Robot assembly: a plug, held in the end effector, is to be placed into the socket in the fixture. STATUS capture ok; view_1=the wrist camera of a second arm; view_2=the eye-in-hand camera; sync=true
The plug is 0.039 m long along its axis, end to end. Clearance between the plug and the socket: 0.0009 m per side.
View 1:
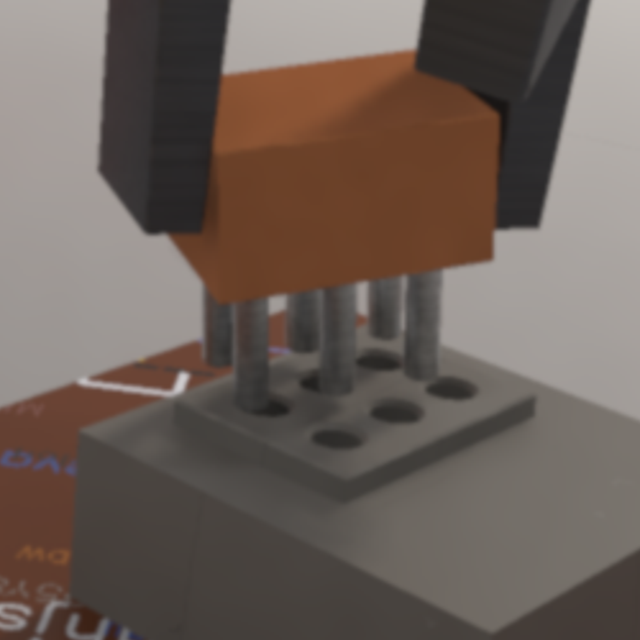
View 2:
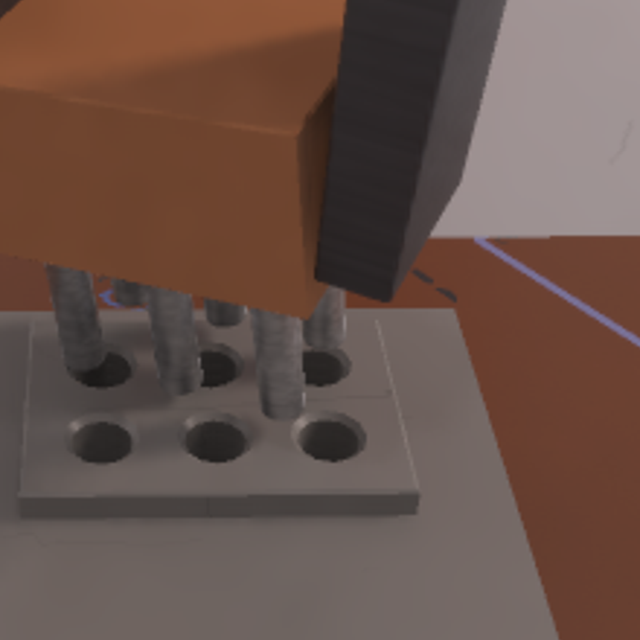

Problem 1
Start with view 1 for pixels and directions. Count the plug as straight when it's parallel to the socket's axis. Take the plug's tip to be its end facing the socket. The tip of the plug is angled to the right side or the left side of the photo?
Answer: It is angled to the right side.
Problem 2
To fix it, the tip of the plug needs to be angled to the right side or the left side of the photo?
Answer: It needs to be angled to the left side.
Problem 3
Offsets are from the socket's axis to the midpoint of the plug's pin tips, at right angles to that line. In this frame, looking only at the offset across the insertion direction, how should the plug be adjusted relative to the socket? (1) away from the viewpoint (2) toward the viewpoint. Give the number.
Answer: 2
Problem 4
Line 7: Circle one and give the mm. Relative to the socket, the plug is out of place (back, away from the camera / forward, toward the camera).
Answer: Back, away from the camera, 3.3 mm
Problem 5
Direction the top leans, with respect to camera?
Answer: Toward the camera.
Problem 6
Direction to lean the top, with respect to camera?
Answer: Away from the camera.
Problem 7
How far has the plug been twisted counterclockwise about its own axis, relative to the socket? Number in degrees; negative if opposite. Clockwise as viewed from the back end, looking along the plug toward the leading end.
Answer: -28
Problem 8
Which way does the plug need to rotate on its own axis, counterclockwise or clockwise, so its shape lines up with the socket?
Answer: Counterclockwise
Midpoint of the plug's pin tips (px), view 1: (319, 366)
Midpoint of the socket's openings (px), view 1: (358, 395)
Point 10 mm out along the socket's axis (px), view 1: (365, 325)
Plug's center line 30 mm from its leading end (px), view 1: (322, 160)
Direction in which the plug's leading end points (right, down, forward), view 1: [0.03, 0.94, 0.35]
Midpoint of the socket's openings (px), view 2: (212, 399)
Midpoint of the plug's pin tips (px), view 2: (203, 346)
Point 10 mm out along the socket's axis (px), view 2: (215, 327)
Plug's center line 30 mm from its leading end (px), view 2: (175, 116)
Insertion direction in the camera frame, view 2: [-0.01, 0.80, 0.60]
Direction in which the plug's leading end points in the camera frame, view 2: [0.12, 0.78, 0.61]
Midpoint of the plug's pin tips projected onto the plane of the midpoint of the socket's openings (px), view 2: (203, 362)
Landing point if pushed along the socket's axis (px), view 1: (318, 381)
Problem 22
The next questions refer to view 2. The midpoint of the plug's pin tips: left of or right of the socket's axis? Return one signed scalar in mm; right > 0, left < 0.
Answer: -1.2
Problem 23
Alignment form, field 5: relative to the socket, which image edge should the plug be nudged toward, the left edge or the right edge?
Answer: Right edge
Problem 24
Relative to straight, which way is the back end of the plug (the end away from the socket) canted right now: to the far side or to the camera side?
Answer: Camera side
